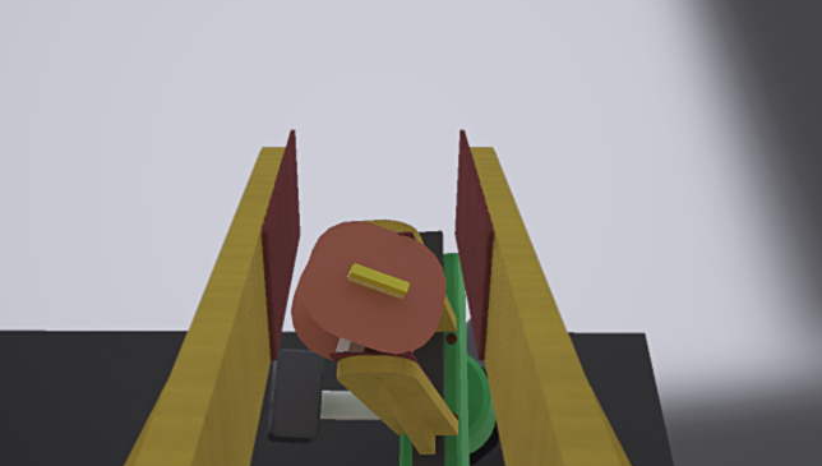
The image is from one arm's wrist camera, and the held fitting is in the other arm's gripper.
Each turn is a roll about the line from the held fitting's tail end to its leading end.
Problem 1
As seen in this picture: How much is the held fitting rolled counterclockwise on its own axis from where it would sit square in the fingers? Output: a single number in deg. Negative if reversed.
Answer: -14
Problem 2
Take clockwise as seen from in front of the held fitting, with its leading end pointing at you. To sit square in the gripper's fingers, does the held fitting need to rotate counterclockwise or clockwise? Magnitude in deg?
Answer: Counterclockwise, 14°
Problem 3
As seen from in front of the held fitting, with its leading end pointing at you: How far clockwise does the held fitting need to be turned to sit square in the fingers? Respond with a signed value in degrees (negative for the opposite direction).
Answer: -14
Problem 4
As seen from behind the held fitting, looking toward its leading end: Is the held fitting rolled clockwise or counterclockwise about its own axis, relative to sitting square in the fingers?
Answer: Counterclockwise
